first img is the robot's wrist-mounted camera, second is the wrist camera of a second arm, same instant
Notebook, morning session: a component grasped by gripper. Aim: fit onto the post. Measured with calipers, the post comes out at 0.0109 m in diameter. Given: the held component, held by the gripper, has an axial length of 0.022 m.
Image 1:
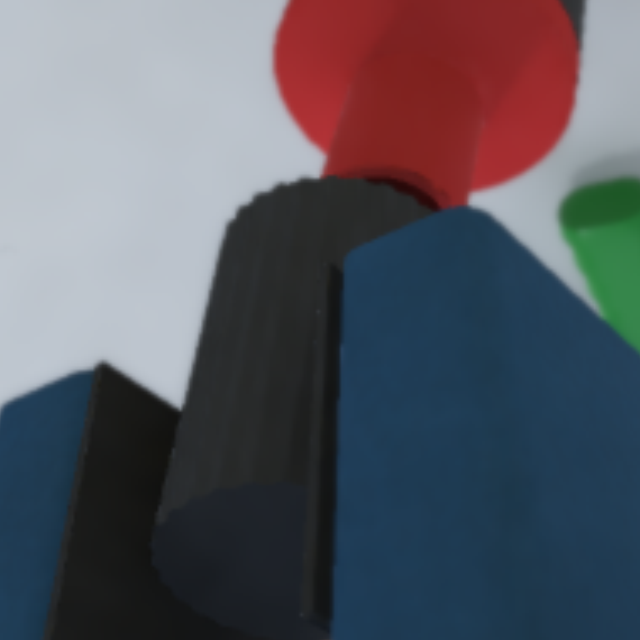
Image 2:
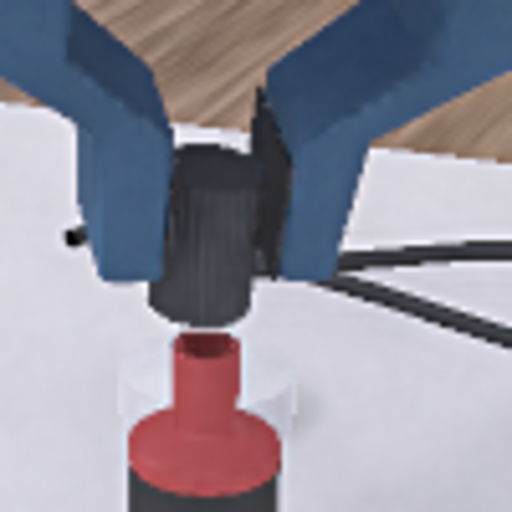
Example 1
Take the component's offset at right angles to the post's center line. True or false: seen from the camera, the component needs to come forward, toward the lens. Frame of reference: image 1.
False
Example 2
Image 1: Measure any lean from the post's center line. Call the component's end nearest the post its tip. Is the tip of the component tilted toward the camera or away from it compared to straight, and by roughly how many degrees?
Toward the camera, 2°
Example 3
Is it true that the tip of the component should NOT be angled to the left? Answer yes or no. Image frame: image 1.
yes
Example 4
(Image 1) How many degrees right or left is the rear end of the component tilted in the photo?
6° right.
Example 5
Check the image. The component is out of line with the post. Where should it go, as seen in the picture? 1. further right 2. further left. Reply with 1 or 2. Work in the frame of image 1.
1
